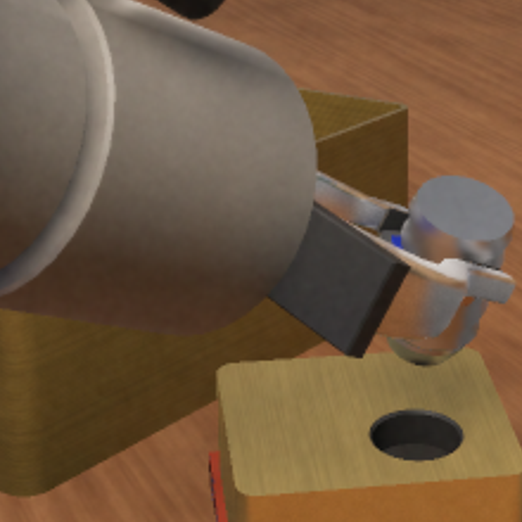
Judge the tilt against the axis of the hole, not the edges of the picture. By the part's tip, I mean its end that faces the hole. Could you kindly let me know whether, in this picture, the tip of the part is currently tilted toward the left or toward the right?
The tip is tilted toward the left.
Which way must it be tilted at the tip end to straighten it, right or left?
right
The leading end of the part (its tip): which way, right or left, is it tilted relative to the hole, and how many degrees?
Left, 12.5°
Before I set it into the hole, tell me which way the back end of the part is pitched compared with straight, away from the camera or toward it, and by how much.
Toward the camera by 13.1°
